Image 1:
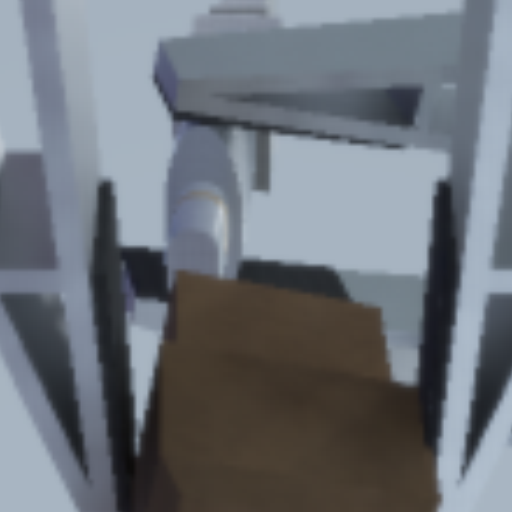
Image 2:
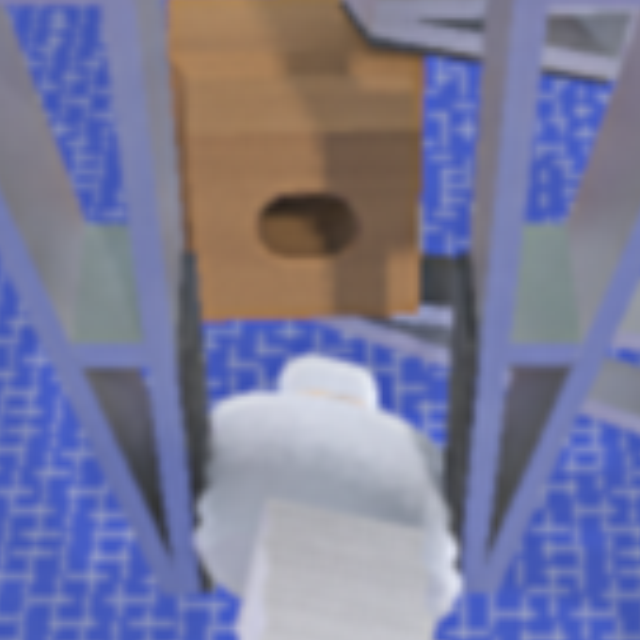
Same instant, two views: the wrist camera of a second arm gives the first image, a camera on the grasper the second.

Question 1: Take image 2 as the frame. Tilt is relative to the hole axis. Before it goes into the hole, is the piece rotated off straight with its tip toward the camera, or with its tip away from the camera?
It's rotated with its tip away from the camera.
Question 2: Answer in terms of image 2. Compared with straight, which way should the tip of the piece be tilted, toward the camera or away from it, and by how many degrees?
Toward the camera, 7.3°
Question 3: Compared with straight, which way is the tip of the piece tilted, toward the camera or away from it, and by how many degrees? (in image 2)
Away from the camera, 7.3°
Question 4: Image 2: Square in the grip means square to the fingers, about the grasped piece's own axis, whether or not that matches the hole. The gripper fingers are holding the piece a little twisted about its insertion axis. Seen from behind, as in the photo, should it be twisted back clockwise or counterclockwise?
Counterclockwise
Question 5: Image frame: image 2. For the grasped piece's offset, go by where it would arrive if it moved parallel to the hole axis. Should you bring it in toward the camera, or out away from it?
In toward the camera
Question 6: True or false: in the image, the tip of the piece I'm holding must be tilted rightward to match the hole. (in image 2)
False
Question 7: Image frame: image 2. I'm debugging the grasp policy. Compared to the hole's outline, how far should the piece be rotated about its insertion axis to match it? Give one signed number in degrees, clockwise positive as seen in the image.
-13.3°
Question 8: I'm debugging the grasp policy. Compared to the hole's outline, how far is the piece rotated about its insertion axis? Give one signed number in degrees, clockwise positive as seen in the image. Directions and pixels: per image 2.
13.3°
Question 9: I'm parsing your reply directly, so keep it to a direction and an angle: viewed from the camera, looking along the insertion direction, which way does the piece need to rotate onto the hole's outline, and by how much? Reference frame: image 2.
counterclockwise 13.3°
